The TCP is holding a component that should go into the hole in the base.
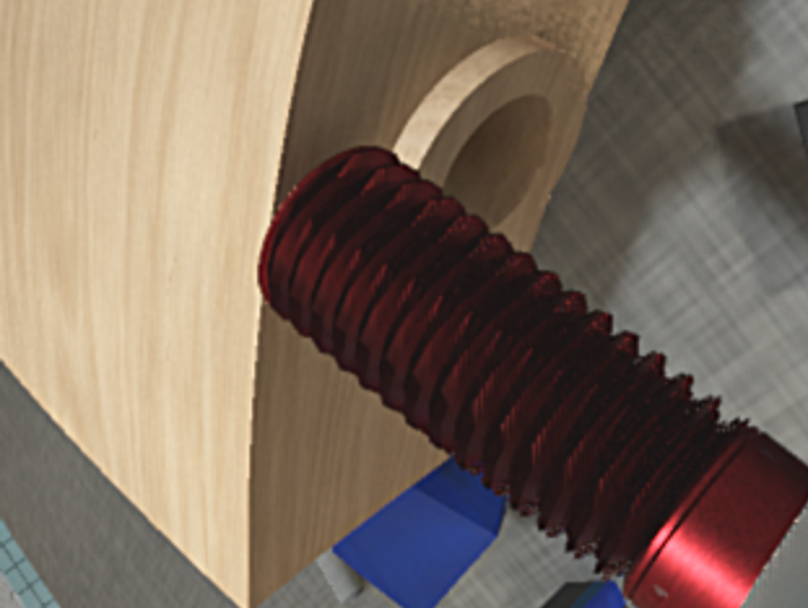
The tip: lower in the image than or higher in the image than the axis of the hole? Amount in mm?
Lower, 15.6 mm

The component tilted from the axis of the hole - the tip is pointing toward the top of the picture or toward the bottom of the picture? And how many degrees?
Up, 2 degrees

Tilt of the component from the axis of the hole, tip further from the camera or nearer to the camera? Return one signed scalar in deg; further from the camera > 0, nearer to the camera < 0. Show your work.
If it were straight, the component would be seen about 54° from end-on
It's seen about 57° from end-on
Its rear end leans 57 - 54 = 3° further from the camera, so its tip points nearer to the camera
So: -3

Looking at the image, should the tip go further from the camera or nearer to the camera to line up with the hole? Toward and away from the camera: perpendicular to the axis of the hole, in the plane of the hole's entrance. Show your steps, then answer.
Tip at (327,226), hole at (498,169)
Gap along the axis ≈ 0.7 mm
Pushed straight in, it lands at (323,223)
Its miss has a component of 113.5 px nearer to the camera
Scale that way ≈ 4.54 px/mm
Offset = 113.5 / 4.54 = 25.0 mm
So: Further
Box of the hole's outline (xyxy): [438, 94, 555, 242]
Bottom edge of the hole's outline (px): (449,240)
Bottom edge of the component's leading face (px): (277,301)
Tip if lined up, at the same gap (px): (502,172)
